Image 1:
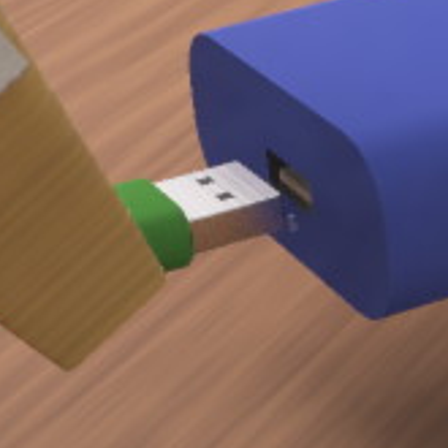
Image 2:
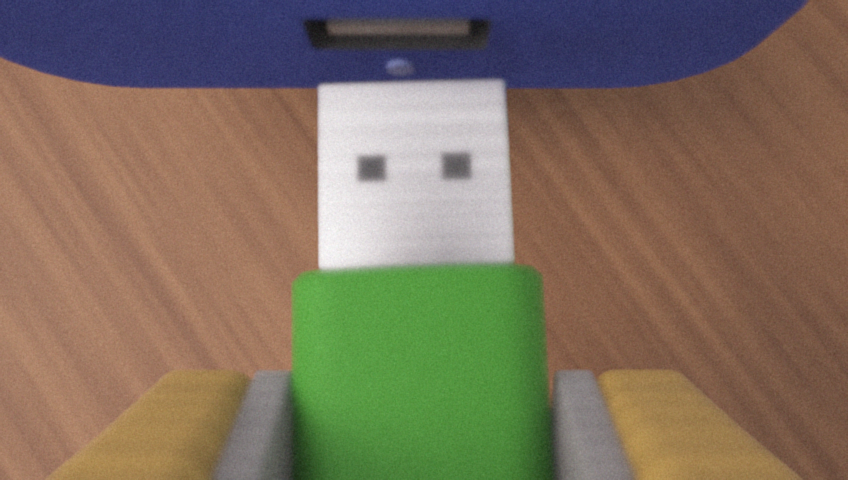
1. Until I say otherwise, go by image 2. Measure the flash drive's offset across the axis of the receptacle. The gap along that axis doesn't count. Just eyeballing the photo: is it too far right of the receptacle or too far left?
It's too far right.
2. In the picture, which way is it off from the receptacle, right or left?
right
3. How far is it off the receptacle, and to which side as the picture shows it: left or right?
1.0 mm to the right
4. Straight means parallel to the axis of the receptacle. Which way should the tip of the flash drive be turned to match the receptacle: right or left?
Right
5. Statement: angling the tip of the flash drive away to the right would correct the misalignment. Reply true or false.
true
